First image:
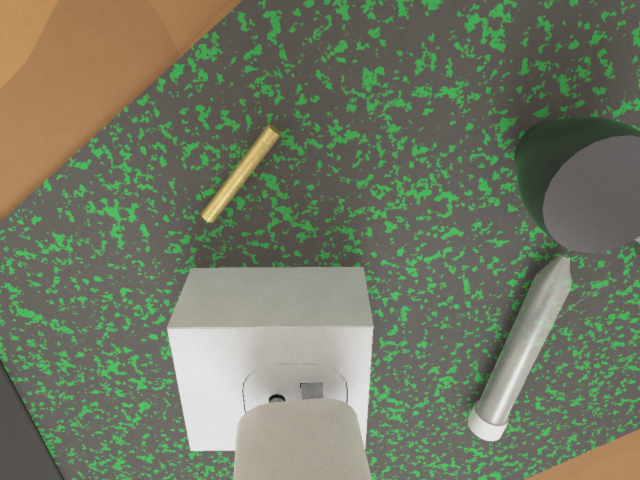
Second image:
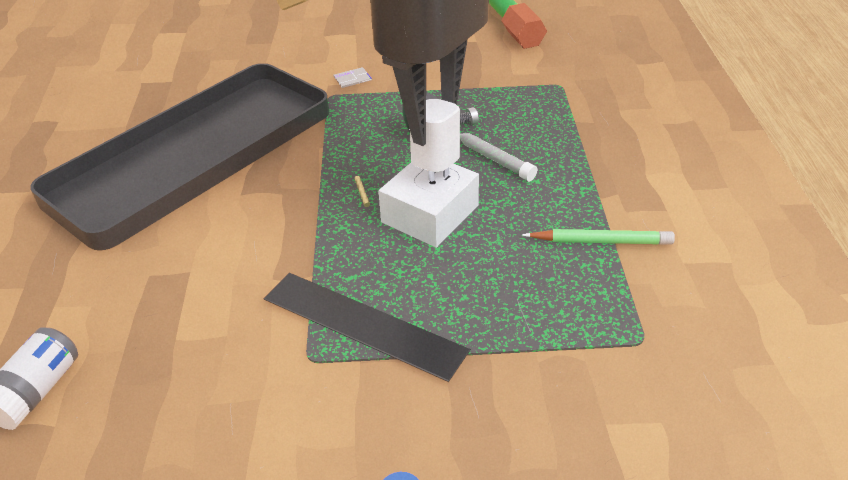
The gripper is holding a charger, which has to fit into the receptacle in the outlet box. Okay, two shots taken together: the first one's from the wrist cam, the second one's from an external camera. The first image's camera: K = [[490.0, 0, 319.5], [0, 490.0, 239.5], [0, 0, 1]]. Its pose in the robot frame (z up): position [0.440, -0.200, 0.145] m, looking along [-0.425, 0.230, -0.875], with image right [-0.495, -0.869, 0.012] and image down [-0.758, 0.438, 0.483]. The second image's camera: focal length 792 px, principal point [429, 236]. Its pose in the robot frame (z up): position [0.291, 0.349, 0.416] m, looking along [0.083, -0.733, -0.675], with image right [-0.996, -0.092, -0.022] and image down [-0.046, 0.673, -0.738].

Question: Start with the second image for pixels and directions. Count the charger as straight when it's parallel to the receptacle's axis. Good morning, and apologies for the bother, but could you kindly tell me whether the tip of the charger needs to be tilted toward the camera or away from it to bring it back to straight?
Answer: Away
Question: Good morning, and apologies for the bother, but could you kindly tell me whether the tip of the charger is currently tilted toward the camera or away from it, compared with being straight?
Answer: Toward
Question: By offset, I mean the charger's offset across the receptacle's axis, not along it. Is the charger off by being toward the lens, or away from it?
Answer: Away from the lens, 1 mm.
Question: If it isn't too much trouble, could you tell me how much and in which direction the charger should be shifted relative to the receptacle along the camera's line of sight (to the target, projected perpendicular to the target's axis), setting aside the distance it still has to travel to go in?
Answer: 1 mm toward the camera
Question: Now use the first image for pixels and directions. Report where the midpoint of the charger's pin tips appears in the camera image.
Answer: [295, 401]
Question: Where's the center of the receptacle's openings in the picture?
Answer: [295, 400]
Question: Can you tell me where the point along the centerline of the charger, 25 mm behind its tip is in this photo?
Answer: [300, 467]
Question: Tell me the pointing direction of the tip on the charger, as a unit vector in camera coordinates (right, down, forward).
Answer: [-0.10, -0.42, 0.90]
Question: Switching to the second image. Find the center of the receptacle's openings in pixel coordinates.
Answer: [436, 178]
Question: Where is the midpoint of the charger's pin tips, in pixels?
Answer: [435, 176]
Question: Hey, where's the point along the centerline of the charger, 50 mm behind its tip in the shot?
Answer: [434, 119]
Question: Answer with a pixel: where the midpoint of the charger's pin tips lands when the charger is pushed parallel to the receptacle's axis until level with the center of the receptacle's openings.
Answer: [435, 178]
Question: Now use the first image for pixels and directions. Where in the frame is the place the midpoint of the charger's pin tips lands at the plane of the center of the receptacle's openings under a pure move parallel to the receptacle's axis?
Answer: [295, 397]
